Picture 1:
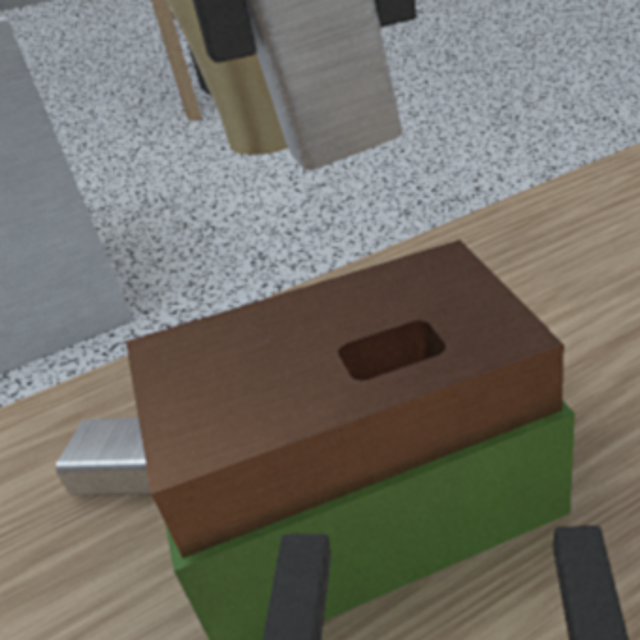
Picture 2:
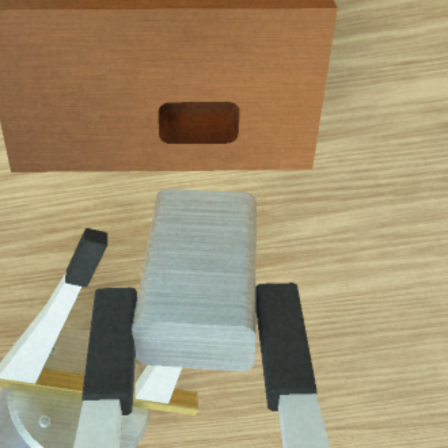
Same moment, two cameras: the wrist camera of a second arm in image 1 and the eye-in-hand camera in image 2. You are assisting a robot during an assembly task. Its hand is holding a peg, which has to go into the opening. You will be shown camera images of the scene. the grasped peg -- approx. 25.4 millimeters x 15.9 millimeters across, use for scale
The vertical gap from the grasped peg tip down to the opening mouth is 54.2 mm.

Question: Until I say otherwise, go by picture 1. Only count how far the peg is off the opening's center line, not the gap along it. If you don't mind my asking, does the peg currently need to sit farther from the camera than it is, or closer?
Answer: closer
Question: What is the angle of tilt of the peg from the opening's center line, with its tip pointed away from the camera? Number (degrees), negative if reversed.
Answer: +2
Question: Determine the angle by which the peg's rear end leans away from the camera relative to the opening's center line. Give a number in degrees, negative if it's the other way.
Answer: -2
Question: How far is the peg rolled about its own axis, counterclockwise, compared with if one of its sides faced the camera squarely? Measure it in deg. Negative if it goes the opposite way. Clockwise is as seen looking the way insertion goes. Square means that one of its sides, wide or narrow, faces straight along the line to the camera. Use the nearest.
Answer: +14
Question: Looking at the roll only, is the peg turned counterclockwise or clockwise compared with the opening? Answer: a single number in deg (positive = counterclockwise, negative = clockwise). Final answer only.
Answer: +2
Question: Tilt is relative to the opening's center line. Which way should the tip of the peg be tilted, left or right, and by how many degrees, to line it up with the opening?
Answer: Left, 6 degrees
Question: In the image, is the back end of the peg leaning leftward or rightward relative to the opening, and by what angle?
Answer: Leftward, 6°
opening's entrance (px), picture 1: [391, 349]
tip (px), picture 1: [346, 142]
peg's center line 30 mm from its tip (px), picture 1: [309, 10]
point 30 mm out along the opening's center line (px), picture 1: [376, 253]
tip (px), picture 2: [206, 213]
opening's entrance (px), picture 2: [198, 123]
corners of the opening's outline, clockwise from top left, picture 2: [157, 102], [240, 101], [237, 143], [159, 144]
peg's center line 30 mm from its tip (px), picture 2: [197, 310]
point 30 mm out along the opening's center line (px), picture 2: [201, 184]
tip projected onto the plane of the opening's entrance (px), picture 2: [200, 93]
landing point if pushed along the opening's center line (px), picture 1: [376, 325]
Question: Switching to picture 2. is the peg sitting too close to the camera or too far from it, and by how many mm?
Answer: too close to the camera, 12.1 mm
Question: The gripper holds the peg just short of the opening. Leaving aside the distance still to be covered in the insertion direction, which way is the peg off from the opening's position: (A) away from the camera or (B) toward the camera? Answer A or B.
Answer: B
